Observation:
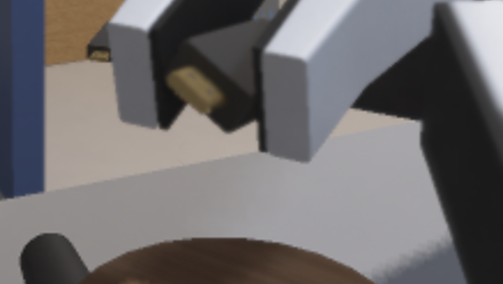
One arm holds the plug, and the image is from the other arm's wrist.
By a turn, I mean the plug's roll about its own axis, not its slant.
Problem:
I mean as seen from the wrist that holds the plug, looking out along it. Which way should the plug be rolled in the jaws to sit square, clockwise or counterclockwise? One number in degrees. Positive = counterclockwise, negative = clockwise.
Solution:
-30
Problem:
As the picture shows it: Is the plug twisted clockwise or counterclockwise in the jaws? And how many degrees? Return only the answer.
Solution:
Clockwise, 30 degrees
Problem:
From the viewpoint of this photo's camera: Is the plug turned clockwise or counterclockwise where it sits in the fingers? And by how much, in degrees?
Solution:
Clockwise, 30 degrees
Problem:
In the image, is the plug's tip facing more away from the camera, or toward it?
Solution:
Toward
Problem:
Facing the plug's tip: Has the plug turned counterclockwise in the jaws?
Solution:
No
